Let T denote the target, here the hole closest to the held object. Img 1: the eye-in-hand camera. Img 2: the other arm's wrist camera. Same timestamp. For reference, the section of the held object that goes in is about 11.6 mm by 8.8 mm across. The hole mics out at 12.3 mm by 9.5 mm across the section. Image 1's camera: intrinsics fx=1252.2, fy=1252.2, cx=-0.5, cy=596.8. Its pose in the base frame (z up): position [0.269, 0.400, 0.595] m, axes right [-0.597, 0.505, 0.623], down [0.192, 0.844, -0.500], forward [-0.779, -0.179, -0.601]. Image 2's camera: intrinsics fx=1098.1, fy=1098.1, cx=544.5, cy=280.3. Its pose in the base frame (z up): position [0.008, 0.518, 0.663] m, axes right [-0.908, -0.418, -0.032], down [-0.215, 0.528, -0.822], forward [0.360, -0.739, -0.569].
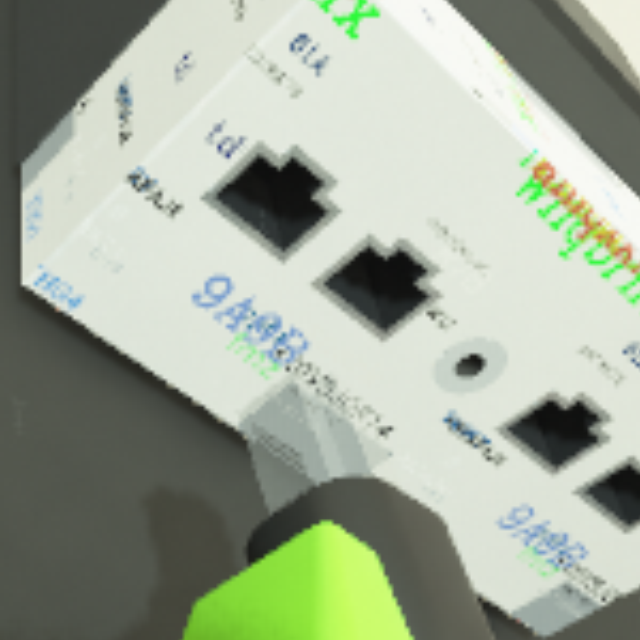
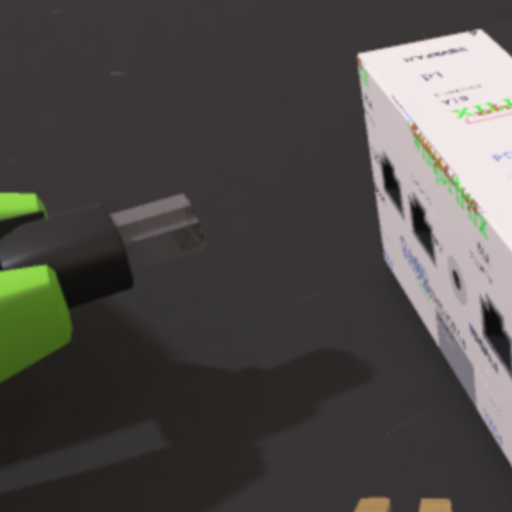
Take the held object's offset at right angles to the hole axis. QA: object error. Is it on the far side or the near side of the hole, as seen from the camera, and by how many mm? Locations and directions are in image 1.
Near side, 4 mm

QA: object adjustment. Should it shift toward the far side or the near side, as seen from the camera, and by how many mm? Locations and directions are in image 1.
Far side, 4 mm

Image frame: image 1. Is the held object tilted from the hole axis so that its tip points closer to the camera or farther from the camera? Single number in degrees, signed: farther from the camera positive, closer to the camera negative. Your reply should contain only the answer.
-7

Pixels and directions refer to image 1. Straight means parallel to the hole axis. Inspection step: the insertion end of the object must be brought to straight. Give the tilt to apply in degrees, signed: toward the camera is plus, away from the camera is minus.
-7°

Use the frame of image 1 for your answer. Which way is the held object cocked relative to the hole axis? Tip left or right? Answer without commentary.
Left

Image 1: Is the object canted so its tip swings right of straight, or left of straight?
Left
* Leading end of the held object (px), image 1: [301, 414]
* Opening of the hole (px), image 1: [272, 204]
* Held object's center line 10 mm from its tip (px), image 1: [329, 493]
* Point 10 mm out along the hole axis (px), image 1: [283, 254]
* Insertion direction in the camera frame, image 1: [0.01, -0.76, 0.64]
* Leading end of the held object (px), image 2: [193, 222]
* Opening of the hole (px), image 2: [391, 186]
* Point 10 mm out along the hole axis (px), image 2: [345, 197]
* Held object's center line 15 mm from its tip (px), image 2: [117, 244]
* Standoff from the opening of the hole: 41 mm
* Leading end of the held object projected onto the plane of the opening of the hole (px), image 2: [385, 176]
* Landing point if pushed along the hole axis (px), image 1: [250, 182]
